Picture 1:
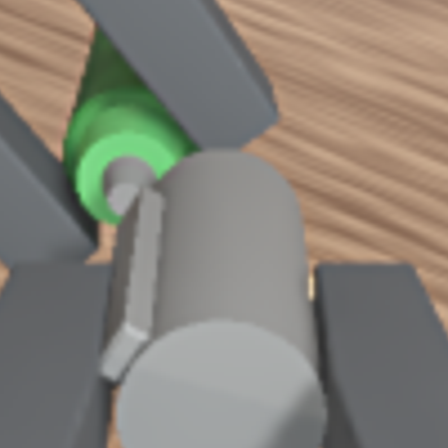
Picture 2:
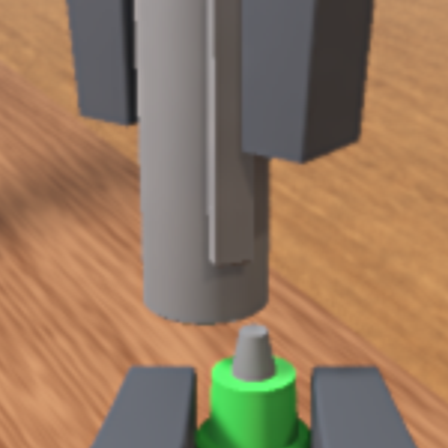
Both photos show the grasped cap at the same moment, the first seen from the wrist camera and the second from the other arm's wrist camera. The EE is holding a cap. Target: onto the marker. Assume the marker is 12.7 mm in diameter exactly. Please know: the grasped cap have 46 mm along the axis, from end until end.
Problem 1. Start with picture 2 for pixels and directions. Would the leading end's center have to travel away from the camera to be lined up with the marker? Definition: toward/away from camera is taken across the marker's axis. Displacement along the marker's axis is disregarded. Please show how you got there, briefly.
Picture 2: leading end at (206, 300), marker at (253, 330)
Picture 1: leading end at (221, 225), marker at (126, 199)
Let g be the gap along the axis, d the offset away from picture 2's camera, and s the offset to the right in picture 2
s ≈ -6.5 mm
In picture 2 it looks 4.3 mm out along the axis: 0.91 g + 0.42 d + 0.01 s = 4.3
In picture 1 it looks 10.7 mm across the axis (right is positive): 0.74 d - 0.68 s = 10.7
Solving: g = 0.9 mm, d = 8.5 mm
Final answer: No

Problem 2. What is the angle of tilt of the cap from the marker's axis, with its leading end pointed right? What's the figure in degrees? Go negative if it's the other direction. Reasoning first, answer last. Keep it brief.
Leading end at (206, 300)
30 mm back along its center line: (204, 88)
If it were straight, that would be at (202, 89)
The difference has a component of 2.3 px right
At about 7.67 px/mm, that's 2.3 / 7.67 = 0.3 mm
Its rear end leans asin(0.3 / 30) = 1° that way, so its leading end points left
Final answer: -1

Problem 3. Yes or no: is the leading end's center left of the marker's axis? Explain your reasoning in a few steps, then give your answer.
Leading end at (206, 300), marker at (253, 330)
Gap along the axis ≈ 0.8 mm
Pushed straight on, it lands at (206, 305)
Its miss has a component of 47.1 px left
Scale that way ≈ 7.25 px/mm
Offset = 47.1 / 7.25 = 6.5 mm
Final answer: Yes
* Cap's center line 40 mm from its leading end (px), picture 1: (221, 386)
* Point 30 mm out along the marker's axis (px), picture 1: (110, 305)
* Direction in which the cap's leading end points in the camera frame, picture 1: [-0.02, -0.33, 0.94]
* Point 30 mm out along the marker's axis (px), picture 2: (253, 111)
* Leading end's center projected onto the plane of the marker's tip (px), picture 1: (221, 222)
